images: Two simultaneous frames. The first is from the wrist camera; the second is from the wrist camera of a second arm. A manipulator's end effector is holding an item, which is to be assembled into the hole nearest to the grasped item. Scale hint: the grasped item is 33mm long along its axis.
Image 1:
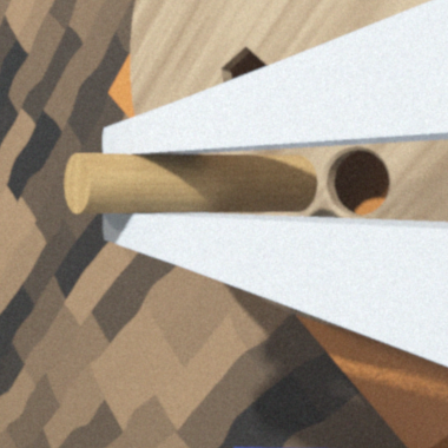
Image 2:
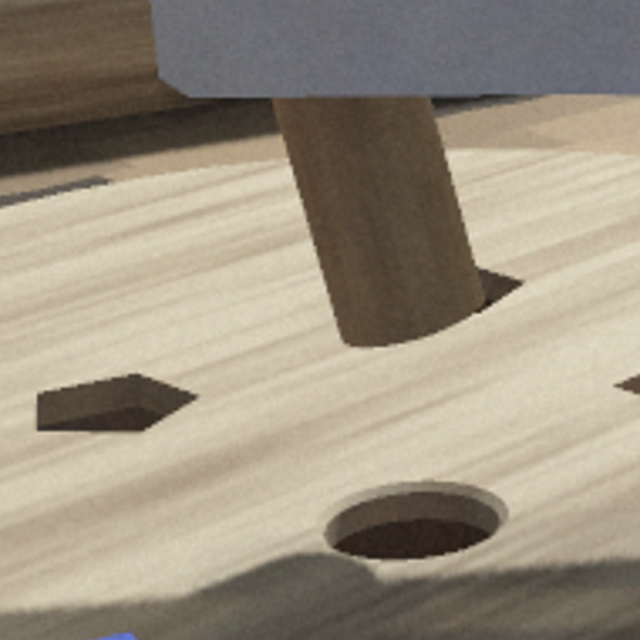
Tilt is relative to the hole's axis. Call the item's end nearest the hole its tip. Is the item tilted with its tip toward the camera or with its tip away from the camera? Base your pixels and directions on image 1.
It's tilted 14° with its tip toward the camera.

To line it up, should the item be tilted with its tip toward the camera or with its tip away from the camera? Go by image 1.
Tilt it 14° with its tip away from the camera.

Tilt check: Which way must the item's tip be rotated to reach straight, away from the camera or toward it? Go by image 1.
The tip must be rotated 14° away from the camera.
